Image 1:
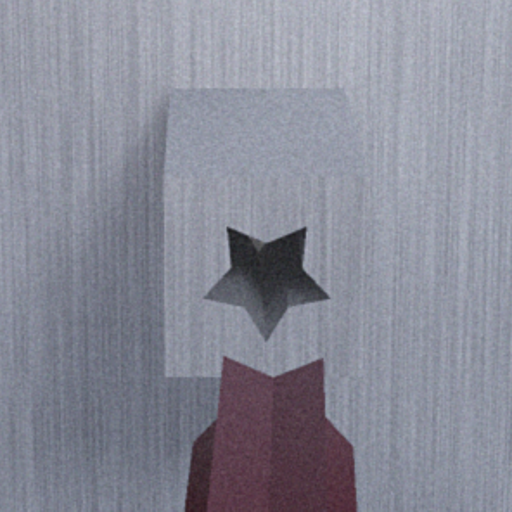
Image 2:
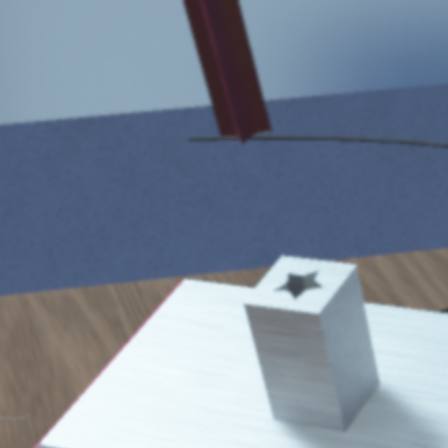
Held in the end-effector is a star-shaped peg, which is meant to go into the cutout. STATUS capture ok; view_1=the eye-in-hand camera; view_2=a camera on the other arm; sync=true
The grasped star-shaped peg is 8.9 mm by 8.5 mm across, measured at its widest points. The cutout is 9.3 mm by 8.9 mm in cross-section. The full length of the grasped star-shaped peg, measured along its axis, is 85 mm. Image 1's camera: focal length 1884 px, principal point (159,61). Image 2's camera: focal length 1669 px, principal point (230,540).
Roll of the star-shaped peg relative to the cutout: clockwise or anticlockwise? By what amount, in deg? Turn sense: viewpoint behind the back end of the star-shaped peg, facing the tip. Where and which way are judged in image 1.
0 degrees
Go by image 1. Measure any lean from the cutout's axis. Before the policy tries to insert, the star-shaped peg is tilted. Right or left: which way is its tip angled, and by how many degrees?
Right, 3 degrees
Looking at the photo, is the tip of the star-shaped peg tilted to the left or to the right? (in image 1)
To the right.
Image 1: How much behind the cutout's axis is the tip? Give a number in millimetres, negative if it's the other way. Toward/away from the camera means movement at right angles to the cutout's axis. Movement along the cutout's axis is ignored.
-2.8
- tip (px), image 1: (273,417)
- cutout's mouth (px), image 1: (266,278)
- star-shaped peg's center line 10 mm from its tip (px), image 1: (270,500)
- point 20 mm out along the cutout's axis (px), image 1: (276,389)
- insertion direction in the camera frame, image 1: [0.02, -0.23, 0.97]
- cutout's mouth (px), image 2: (299,284)
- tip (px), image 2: (248,130)
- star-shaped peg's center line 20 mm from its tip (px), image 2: (218,19)
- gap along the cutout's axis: 30.4 mm
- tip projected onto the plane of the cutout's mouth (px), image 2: (284,284)
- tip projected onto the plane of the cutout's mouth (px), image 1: (258,242)
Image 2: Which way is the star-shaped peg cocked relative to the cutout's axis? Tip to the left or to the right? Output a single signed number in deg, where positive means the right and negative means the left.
1
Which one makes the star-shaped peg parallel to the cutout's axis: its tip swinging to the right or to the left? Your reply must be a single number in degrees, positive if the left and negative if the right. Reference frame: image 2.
1
